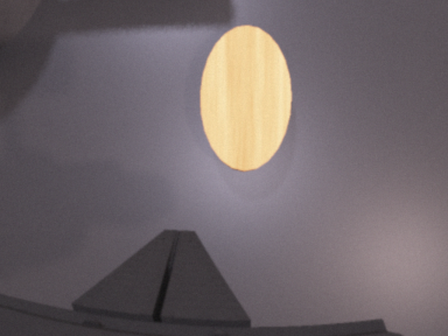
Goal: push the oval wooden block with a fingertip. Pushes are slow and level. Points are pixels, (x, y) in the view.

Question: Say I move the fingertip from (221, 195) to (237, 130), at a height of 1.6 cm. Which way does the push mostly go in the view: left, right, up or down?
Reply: up

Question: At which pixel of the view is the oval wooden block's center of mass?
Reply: (245, 98)

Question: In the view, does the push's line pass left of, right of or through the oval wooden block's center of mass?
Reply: Through it

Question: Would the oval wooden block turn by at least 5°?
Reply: No.
